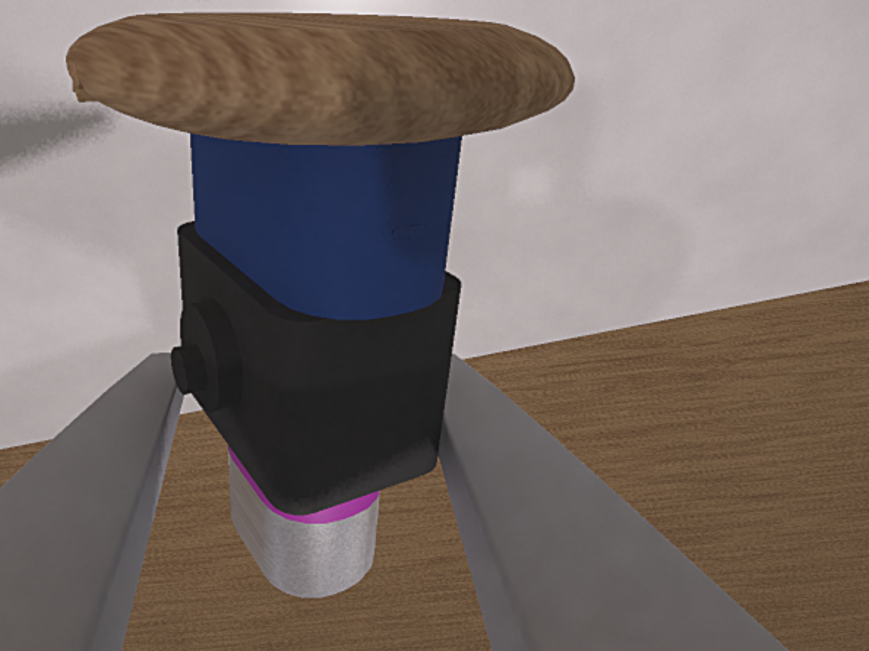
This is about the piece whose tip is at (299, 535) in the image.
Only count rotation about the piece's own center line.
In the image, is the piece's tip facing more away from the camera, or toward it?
away
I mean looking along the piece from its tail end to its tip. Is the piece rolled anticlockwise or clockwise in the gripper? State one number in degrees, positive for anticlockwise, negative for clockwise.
28
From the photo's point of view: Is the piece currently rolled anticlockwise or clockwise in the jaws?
anticlockwise
